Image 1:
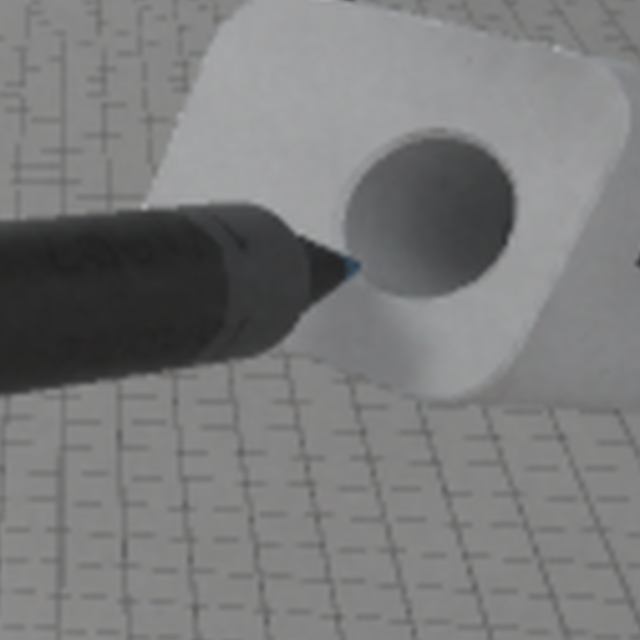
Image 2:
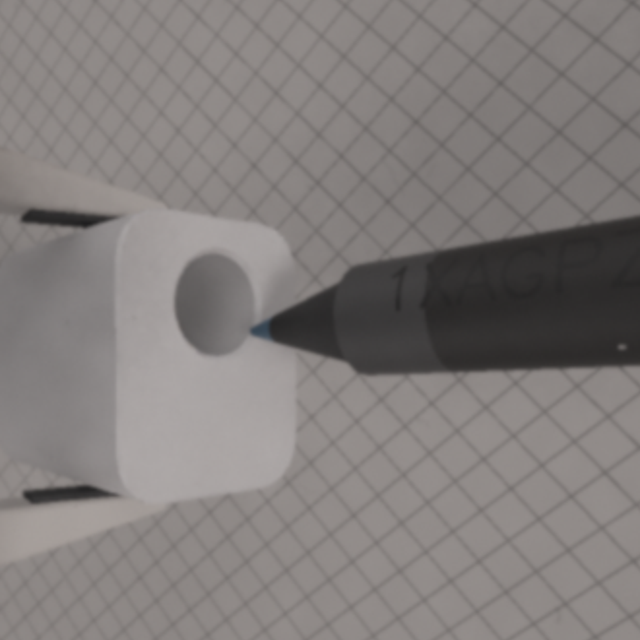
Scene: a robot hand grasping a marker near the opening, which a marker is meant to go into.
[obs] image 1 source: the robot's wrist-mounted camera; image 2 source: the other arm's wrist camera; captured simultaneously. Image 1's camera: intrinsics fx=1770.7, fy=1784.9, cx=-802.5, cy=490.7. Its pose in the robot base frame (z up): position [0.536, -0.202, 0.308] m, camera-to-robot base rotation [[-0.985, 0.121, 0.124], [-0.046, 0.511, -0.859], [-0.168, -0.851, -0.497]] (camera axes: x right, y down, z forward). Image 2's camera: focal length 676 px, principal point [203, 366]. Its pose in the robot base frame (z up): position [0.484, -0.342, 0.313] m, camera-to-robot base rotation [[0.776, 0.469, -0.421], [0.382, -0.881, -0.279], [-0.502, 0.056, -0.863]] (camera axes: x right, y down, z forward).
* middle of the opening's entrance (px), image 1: [421, 218]
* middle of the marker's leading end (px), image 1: [353, 267]
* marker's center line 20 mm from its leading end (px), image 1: [225, 282]
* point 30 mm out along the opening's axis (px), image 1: [223, 193]
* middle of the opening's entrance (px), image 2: [220, 304]
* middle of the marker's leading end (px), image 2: [252, 331]
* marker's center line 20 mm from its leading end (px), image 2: [371, 319]
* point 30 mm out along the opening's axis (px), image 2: [396, 287]
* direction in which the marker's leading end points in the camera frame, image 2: [-0.69, 0.04, 0.72]
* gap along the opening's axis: 0 mm
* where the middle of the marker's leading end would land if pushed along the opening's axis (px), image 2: [251, 331]
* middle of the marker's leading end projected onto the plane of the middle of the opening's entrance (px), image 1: [354, 267]
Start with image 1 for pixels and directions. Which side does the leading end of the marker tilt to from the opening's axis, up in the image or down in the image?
up
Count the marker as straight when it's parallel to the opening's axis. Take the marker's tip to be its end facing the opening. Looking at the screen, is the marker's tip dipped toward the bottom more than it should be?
No
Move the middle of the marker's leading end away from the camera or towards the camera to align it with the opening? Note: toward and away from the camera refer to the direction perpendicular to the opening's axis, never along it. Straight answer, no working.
towards
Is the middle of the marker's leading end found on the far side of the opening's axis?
yes
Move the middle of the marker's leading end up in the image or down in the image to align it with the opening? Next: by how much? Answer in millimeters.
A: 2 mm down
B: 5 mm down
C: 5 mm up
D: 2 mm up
C
